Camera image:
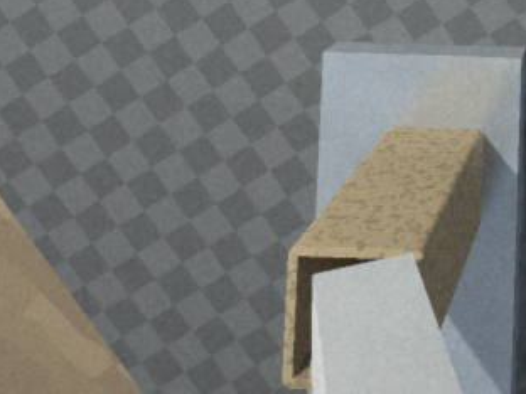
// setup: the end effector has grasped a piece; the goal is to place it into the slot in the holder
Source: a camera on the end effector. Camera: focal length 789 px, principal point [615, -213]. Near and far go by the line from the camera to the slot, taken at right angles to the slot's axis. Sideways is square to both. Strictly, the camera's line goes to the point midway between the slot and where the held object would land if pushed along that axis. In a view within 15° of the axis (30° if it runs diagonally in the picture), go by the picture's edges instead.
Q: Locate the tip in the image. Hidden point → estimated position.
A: [362, 310]

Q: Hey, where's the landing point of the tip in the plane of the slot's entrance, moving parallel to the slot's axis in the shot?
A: [373, 290]

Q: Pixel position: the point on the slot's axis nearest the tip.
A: [341, 340]

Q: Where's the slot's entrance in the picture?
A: [353, 319]

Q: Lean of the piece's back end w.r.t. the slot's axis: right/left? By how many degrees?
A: right, 22°

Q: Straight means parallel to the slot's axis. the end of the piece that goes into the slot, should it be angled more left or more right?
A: right

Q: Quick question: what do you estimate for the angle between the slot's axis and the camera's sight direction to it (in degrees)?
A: 34°

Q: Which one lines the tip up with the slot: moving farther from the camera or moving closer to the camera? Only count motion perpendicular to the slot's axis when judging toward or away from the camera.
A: farther

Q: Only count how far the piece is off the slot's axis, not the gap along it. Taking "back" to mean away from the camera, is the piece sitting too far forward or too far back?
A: too far forward

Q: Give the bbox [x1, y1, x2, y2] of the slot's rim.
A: [291, 255, 414, 382]

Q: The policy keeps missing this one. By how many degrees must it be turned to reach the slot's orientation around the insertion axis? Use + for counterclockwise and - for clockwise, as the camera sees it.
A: -2°

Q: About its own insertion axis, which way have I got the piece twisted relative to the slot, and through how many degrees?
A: Counterclockwise, through 2 degrees.

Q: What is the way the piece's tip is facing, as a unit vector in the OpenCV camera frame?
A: [-0.41, 0.05, 0.91]

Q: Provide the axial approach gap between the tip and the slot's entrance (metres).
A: 0.0065 m

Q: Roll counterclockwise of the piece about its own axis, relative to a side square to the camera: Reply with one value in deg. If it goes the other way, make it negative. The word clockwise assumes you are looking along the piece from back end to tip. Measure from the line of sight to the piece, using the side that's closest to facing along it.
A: -12
